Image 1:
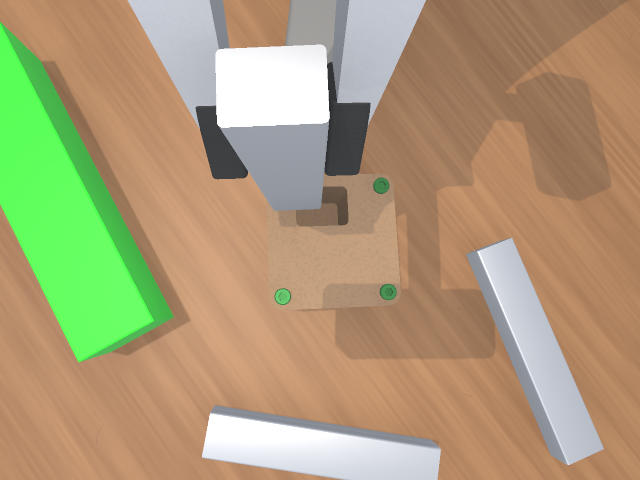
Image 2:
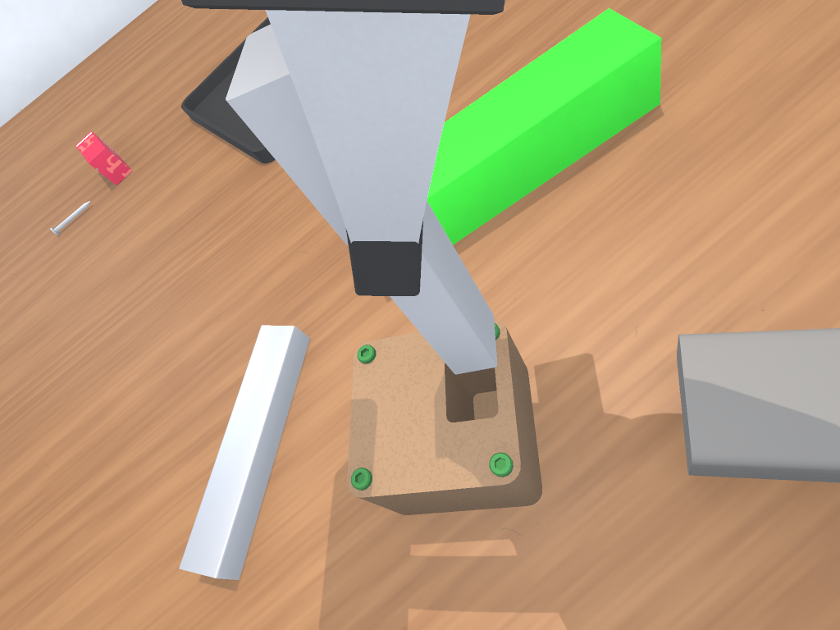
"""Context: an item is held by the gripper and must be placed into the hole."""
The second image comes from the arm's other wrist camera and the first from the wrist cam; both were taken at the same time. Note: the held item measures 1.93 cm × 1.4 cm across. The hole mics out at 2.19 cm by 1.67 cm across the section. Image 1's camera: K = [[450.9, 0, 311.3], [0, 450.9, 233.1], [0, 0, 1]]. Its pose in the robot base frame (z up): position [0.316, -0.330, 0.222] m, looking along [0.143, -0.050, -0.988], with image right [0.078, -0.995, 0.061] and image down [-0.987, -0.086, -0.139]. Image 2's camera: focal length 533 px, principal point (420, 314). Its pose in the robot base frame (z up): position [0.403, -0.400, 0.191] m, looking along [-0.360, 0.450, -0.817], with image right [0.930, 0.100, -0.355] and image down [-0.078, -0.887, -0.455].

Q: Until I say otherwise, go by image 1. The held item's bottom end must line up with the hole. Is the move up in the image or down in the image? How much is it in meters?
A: 0.0037 m down
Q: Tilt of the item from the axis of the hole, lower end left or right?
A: right
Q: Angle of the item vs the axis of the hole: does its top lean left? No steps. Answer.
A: yes
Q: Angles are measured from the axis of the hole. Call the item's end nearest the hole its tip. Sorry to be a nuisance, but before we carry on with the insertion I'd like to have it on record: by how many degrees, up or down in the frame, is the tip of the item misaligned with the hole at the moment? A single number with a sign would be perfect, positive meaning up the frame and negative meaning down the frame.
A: +3°
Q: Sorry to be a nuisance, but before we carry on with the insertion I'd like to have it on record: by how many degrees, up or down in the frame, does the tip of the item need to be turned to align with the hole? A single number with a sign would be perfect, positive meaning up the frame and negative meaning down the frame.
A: -3°
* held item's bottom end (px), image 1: (296, 192)
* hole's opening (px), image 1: (321, 206)
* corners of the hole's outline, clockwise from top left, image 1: (294, 187), (346, 186), (348, 225), (296, 226)
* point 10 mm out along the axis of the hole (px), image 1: (323, 201)
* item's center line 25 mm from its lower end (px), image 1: (293, 179)
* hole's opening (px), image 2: (470, 386)
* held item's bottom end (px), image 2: (473, 343)
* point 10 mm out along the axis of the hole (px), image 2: (461, 375)
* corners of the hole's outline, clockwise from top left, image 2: (444, 359), (493, 351), (499, 416), (446, 423)
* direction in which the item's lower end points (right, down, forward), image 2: [0.40, 0.50, 0.76]
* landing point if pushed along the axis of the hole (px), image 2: (480, 353)
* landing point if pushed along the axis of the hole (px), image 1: (295, 197)
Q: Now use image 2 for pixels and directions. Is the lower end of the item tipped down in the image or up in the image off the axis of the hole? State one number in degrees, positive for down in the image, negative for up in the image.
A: 4
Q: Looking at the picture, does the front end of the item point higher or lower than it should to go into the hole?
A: lower
